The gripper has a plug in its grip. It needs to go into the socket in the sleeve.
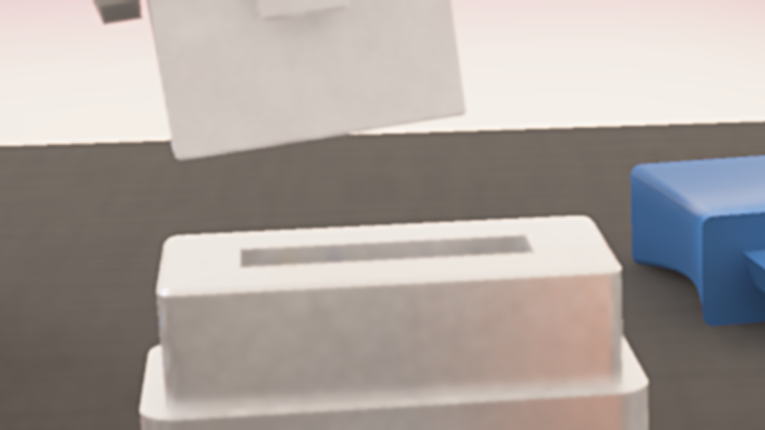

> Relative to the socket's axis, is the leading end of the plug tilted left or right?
Right

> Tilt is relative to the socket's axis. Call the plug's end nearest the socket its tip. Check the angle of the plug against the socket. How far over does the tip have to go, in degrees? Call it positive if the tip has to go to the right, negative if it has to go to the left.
-6°

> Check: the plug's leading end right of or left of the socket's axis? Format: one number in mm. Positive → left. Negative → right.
5

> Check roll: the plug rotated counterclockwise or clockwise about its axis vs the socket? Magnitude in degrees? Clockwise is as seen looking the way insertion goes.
Counterclockwise, 5°

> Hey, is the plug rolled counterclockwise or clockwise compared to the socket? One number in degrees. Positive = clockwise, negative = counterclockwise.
-5

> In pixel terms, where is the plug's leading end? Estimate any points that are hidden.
(319, 131)

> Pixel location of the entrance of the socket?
(386, 250)

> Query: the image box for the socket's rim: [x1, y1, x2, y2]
[239, 234, 534, 268]

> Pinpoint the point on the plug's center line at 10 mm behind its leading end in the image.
(300, 12)

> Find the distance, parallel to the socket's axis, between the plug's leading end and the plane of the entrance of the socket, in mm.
10 mm

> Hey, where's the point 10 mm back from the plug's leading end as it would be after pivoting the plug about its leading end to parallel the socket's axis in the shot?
(312, 11)

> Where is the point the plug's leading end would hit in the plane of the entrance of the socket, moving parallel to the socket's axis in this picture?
(325, 251)

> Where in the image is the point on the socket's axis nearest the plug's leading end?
(380, 130)
